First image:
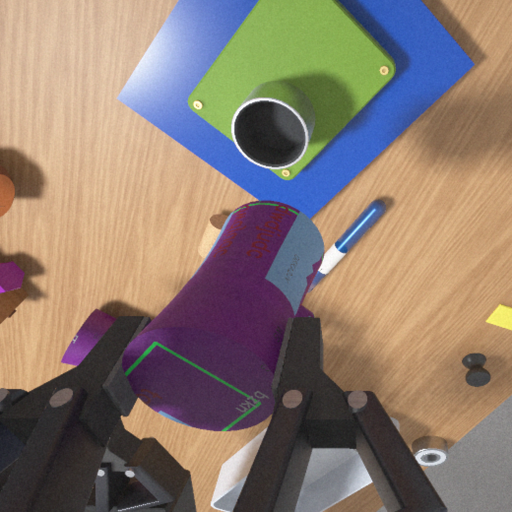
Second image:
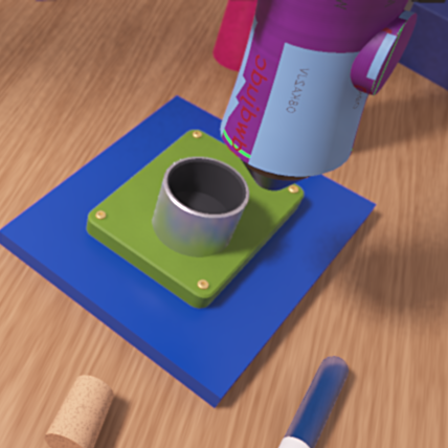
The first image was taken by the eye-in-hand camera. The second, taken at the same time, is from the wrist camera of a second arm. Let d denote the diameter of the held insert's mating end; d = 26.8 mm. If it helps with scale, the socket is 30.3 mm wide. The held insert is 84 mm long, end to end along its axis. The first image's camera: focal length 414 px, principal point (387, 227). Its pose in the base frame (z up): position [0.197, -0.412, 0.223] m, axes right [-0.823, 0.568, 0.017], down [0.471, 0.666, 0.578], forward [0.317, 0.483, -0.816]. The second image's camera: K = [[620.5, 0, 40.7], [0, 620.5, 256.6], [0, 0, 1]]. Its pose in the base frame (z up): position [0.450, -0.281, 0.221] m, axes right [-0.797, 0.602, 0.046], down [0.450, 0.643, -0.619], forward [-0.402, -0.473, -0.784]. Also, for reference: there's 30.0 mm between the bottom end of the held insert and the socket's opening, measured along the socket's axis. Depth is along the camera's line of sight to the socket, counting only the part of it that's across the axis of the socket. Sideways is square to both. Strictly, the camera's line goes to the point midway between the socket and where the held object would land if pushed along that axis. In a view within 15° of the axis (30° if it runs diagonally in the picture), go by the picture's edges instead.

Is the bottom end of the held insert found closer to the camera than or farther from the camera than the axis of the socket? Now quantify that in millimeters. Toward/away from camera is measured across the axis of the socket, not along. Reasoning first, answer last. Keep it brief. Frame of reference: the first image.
The first image: tip at (286, 222), socket at (270, 135)
The second image: tip at (270, 180), socket at (206, 185)
Let g be the gap along the axis, d the offset away from the first image's camera, and s the offset to the right in the first image
s ≈ 20.6 mm
In the first image it looks 29.3 mm out along the axis: 0.45 g + 0.89 d - 0.1 s = 29.3
In the second image it looks 8.1 mm out along the axis: 0.74 g - 0.67 d - 0.03 s = 8.1
Solving: g = 30.0 mm, d = 20.1 mm
Answer: 20.1 mm farther

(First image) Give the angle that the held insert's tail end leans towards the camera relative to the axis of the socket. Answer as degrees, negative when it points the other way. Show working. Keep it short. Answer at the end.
If it were straight, the held insert would be seen about 36° from end-on
It's seen about 34° from end-on
Its tail end leans 36 - 34 = 2° closer to the camera, so its tip points farther from the camera
Answer: 2

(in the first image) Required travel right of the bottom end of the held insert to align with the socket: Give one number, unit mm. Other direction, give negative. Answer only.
-20.6

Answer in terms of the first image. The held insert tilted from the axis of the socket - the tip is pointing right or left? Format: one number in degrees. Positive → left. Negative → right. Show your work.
Tip at (286, 222)
50 mm back along its center line: (246, 297)
If it were straight, that would be at (258, 306)
The difference has a component of 14.8 px left
At about 3.07 px/mm, that's 14.8 / 3.07 = 4.8 mm
Its tail end leans asin(4.8 / 50) = 6° that way, so its tip points right
Answer: -6

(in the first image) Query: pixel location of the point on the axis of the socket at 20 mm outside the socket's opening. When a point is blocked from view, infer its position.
(259, 154)

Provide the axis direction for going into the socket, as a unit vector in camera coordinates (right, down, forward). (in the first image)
[-0.02, -0.58, 0.82]

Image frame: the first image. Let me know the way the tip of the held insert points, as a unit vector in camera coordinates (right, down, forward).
[0.05, -0.51, 0.86]

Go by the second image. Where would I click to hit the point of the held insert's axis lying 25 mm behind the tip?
(290, 119)

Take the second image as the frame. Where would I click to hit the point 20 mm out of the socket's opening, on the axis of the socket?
(219, 148)

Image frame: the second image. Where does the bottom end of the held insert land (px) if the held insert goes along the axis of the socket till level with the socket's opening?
(244, 236)

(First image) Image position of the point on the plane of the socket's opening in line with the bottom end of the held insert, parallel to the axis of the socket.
(297, 187)

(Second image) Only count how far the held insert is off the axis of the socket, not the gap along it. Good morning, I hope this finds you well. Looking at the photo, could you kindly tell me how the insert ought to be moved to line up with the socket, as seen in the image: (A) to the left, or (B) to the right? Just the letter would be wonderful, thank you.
A

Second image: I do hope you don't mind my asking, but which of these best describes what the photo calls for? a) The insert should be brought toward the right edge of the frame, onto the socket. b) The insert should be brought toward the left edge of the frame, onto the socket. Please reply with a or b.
b
